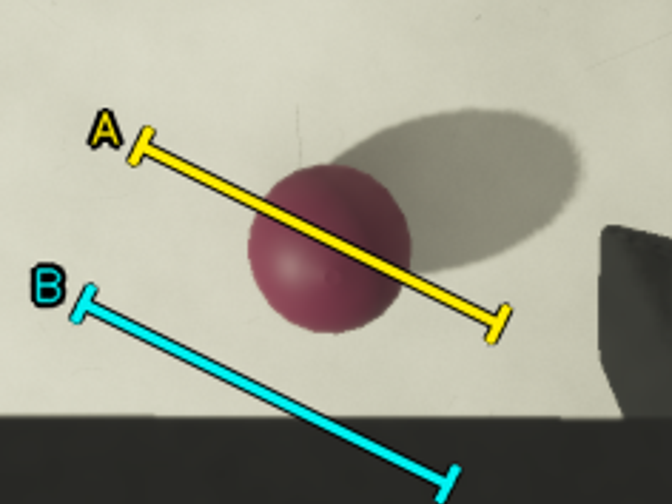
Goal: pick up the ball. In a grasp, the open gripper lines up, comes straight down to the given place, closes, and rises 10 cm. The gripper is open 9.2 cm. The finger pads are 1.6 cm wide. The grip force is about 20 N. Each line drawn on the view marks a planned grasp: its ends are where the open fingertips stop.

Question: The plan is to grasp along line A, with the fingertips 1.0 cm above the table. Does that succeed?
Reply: Yes.
